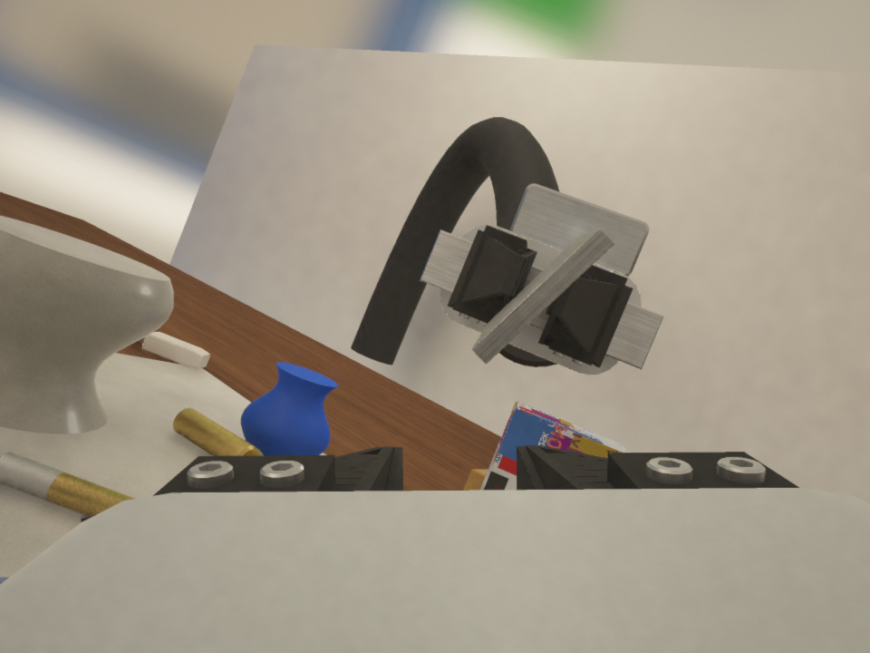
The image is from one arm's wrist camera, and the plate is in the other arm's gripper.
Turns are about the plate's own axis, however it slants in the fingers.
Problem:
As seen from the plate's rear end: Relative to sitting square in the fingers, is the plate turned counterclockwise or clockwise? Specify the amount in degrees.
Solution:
Counterclockwise, 24°

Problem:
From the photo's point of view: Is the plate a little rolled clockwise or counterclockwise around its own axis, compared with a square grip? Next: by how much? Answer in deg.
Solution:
Clockwise, 24°
